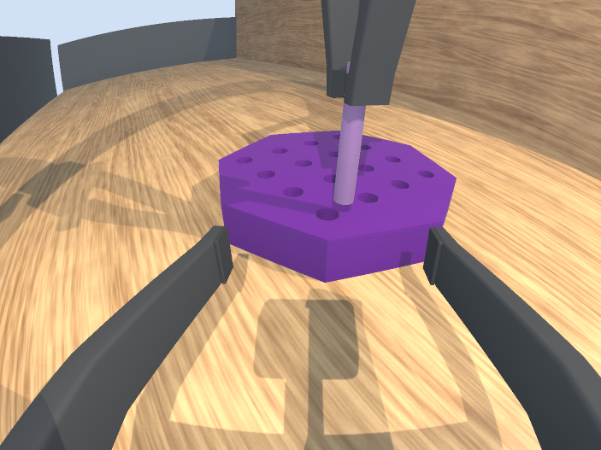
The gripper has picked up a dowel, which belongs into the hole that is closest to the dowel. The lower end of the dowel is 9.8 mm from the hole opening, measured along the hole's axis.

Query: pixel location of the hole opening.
(327, 214)

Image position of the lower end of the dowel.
(343, 199)

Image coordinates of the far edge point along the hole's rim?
(328, 208)

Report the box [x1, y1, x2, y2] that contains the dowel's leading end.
[333, 195, 353, 204]

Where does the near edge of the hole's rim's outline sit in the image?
(326, 220)

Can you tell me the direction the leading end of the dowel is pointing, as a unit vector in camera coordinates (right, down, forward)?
[-0.08, 0.83, 0.55]

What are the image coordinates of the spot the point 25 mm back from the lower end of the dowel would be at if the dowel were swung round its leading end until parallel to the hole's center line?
(346, 158)

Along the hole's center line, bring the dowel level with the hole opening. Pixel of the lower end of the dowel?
(342, 214)

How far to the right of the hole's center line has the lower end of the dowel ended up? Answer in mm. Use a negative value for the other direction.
+8.5

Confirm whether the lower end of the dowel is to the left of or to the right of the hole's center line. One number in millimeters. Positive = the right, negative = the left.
+8.5

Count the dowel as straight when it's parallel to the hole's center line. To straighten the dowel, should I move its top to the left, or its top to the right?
Top to the left

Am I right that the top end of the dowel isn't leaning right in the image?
No
